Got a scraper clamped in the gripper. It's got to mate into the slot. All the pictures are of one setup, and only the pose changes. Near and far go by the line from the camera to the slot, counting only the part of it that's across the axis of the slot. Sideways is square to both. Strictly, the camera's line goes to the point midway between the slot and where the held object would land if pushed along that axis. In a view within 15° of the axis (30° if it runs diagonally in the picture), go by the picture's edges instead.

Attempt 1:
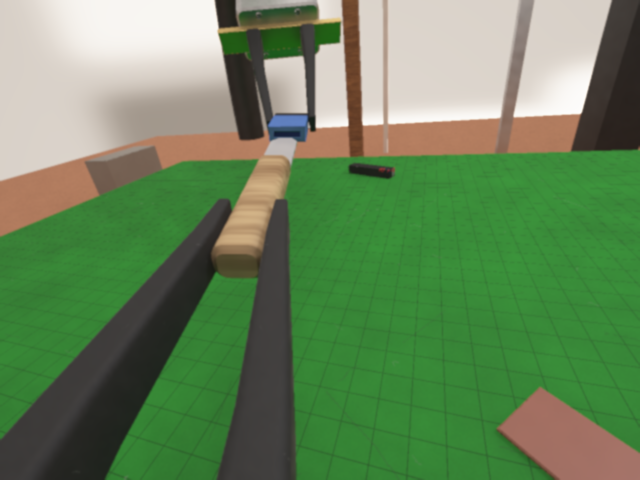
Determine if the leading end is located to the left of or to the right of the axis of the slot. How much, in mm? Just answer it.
0.0 mm
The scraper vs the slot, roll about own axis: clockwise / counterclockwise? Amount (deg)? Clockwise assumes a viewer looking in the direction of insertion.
0°
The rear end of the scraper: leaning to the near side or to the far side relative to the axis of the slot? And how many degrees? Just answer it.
0°
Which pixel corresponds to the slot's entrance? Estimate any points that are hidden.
(287, 134)

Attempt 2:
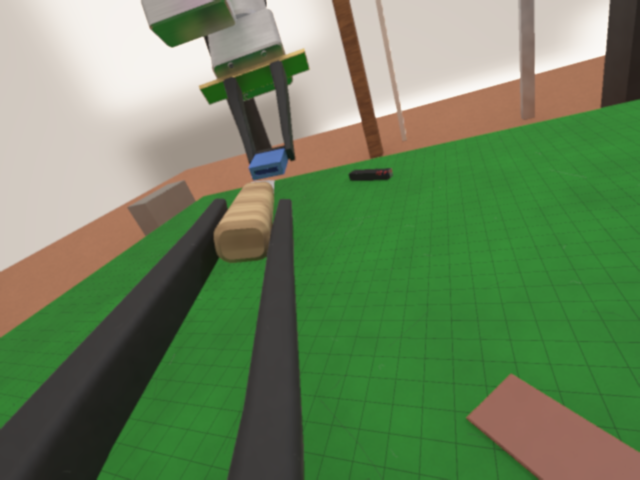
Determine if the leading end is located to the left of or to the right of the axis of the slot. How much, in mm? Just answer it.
0.4 mm right
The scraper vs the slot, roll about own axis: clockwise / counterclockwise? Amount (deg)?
10° clockwise
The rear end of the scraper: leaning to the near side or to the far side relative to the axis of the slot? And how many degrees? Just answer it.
18° to the near side
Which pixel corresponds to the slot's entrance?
(266, 171)

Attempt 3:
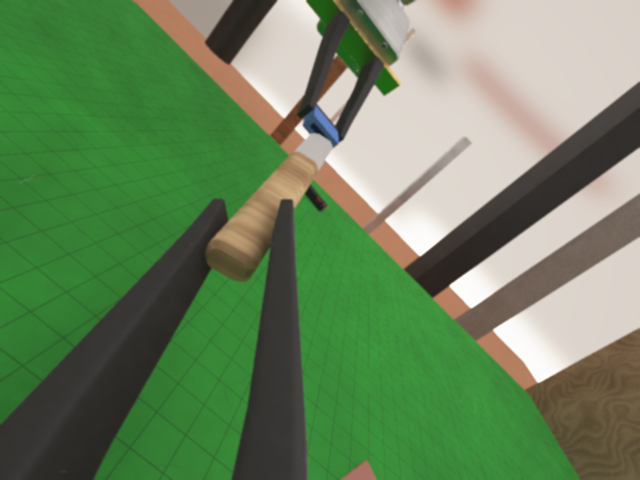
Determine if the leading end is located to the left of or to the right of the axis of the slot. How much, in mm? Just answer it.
2.4 mm right
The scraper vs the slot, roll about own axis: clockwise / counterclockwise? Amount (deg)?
20° counterclockwise
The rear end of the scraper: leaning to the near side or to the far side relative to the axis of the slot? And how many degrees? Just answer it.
1° to the far side
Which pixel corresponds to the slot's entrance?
(320, 135)
